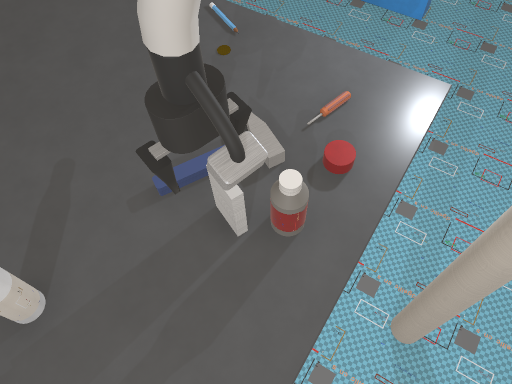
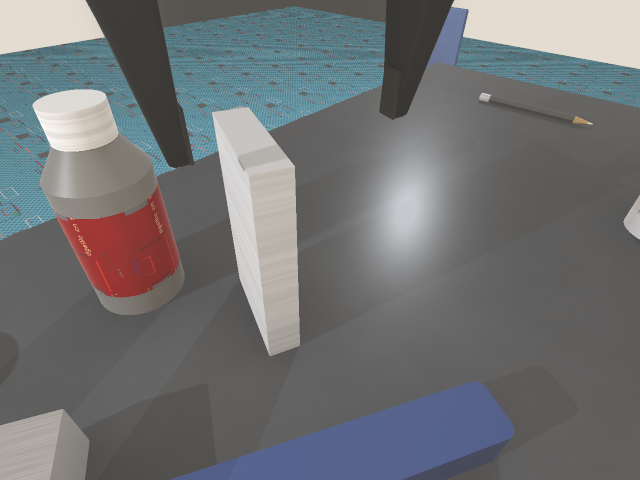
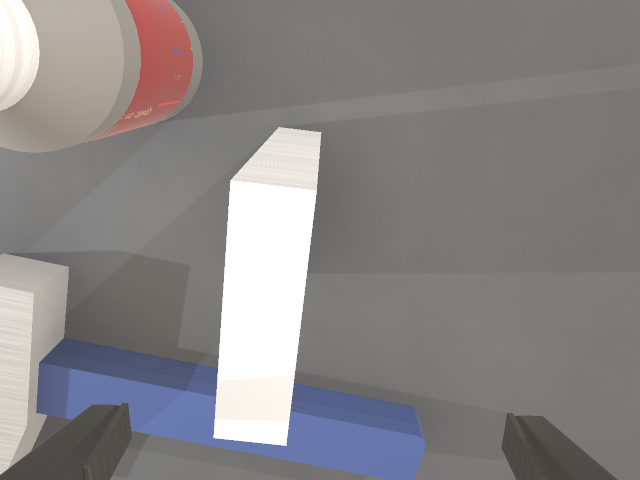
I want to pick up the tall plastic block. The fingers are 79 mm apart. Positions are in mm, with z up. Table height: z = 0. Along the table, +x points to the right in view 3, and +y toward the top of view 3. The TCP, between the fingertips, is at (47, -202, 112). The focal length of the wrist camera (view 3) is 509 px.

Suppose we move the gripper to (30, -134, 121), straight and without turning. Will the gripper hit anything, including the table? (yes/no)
no
